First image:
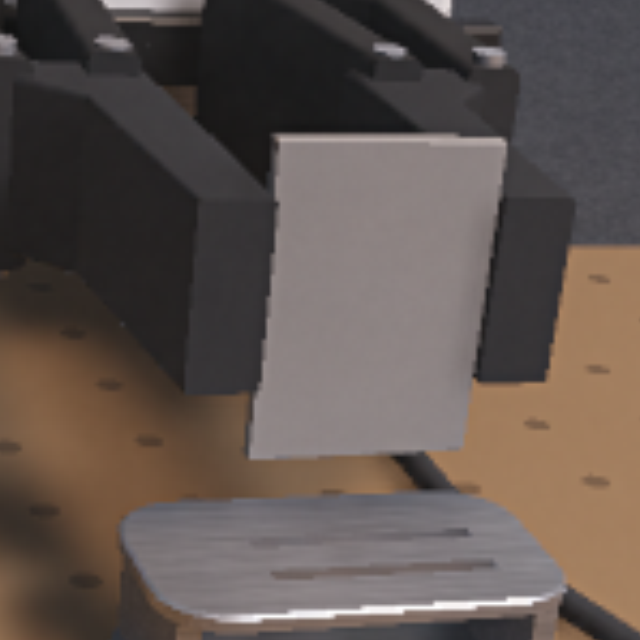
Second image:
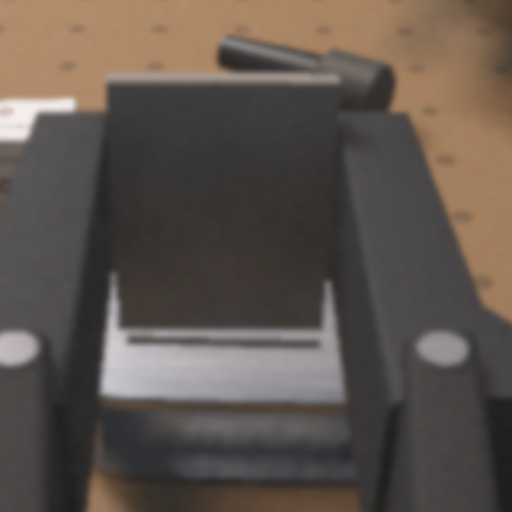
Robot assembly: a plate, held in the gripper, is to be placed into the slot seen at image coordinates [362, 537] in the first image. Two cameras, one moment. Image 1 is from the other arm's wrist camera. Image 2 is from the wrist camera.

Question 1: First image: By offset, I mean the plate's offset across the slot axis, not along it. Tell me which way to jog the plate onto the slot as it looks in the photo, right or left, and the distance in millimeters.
Right, 2 millimeters
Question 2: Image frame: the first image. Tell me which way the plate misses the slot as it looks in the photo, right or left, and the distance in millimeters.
Left, 2 millimeters
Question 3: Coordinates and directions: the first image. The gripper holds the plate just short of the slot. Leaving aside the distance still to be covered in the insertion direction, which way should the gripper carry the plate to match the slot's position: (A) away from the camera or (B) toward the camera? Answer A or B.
B
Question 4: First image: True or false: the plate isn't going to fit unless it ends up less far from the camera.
True
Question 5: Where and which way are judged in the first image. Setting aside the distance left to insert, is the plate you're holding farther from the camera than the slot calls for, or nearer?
Farther
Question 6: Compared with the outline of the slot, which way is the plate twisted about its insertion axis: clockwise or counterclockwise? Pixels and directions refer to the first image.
It's twisted counterclockwise.
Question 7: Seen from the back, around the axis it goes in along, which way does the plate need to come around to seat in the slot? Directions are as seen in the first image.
Clockwise
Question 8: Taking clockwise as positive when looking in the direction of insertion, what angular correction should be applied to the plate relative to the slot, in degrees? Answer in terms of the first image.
2°
